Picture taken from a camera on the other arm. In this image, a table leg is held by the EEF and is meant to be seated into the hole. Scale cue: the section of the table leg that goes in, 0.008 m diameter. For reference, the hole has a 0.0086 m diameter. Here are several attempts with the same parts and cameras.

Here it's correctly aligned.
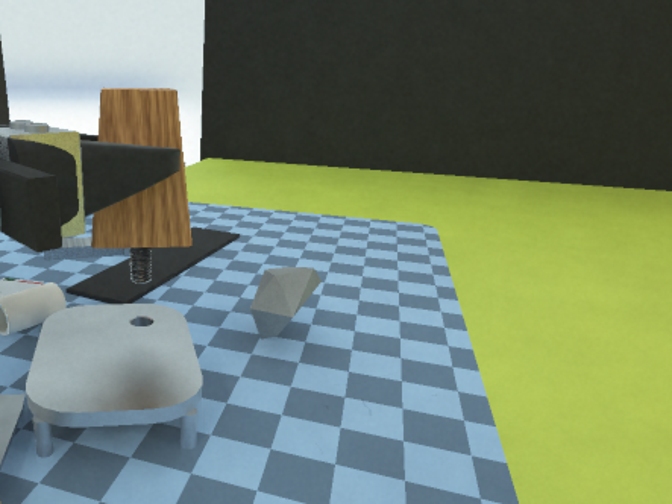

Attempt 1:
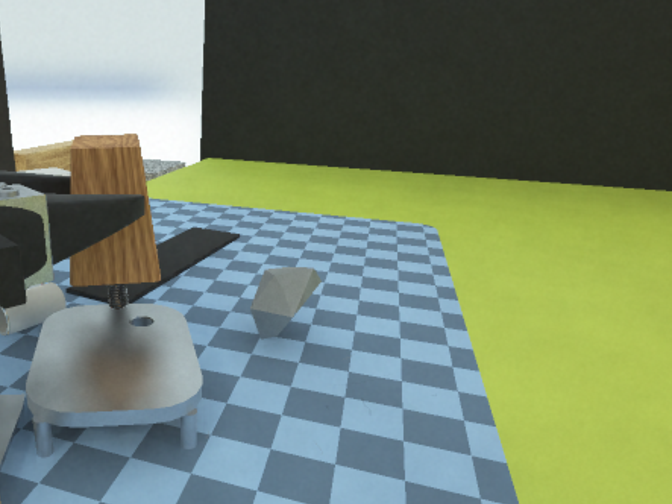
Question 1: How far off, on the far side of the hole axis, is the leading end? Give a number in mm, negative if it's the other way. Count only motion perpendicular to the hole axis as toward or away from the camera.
+15.1
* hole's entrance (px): x=141, y=321

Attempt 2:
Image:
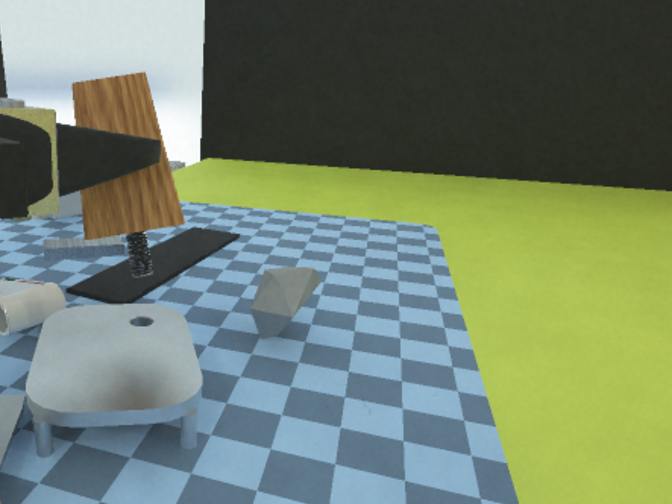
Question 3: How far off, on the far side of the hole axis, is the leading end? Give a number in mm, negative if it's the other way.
-2.4
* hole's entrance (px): x=141, y=321

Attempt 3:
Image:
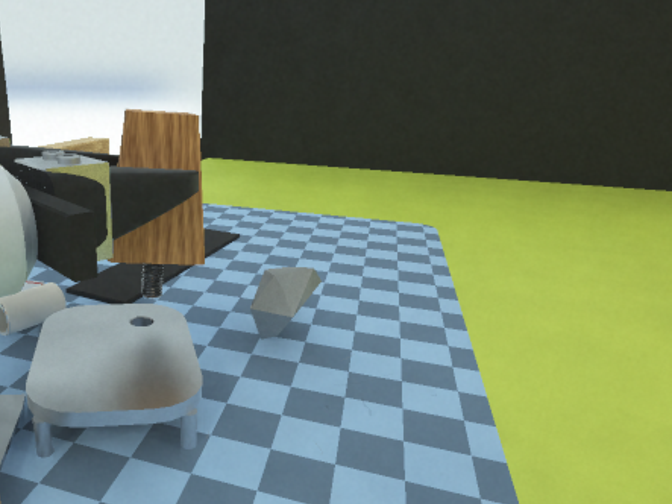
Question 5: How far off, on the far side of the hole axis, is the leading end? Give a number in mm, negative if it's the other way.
+1.5
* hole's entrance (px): x=141, y=321

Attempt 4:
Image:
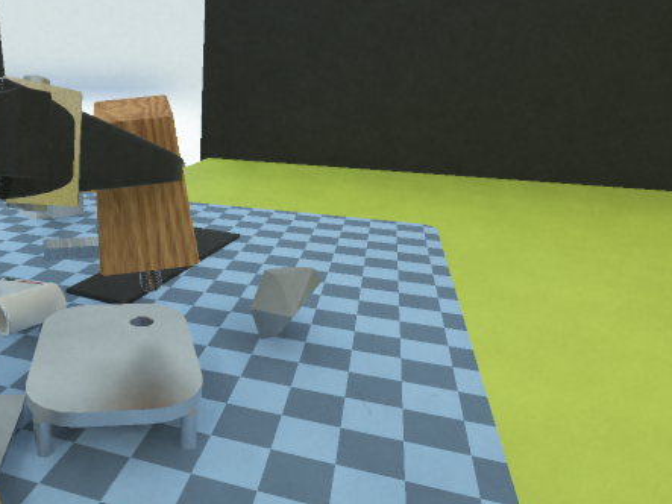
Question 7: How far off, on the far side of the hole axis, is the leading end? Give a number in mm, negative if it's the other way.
+1.6
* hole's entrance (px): x=141, y=321

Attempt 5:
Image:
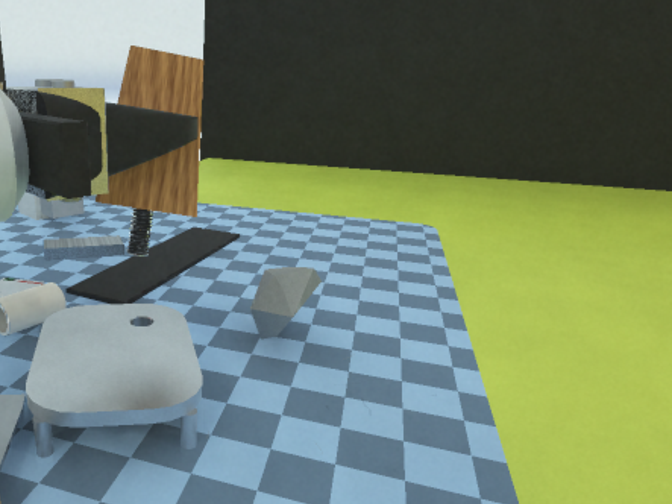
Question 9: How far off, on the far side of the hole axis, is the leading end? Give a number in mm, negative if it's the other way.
-0.8
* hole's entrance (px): x=141, y=321

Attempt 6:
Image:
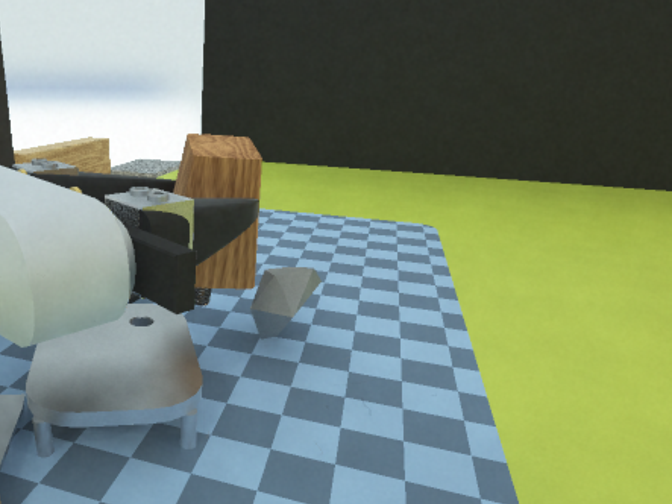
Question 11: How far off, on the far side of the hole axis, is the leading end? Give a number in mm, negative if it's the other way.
+18.1
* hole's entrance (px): x=141, y=321

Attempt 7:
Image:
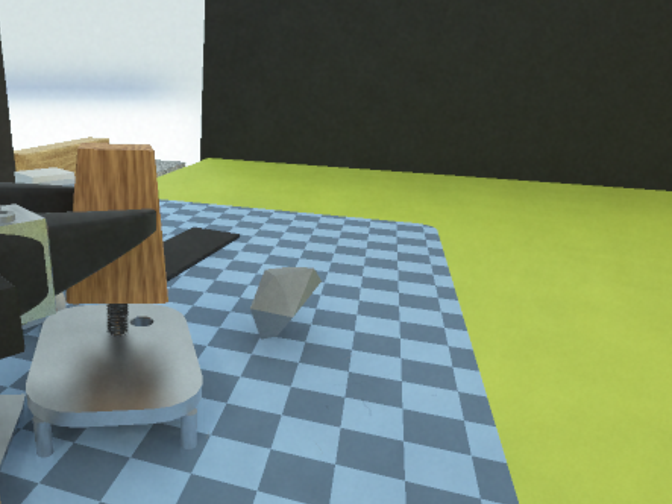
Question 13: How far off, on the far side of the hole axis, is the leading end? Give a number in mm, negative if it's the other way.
-9.8
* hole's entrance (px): x=141, y=321
